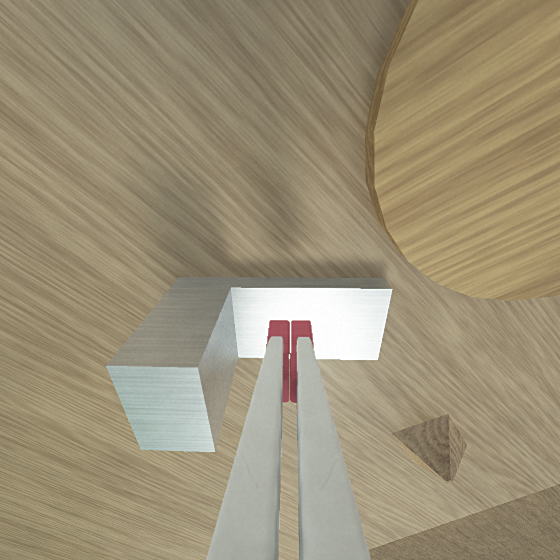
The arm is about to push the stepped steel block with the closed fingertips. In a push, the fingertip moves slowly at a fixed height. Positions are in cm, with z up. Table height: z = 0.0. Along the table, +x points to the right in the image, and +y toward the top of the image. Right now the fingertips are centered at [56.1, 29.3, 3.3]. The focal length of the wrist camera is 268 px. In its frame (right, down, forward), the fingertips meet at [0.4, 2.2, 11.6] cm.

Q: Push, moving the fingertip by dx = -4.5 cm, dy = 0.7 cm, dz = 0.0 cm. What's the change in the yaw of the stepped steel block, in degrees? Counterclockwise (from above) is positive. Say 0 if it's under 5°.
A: 22

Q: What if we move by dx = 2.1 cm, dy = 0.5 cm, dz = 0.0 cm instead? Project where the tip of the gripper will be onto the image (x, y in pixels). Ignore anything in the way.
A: [339, 322]

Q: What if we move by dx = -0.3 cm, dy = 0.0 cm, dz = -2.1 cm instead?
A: [284, 304]
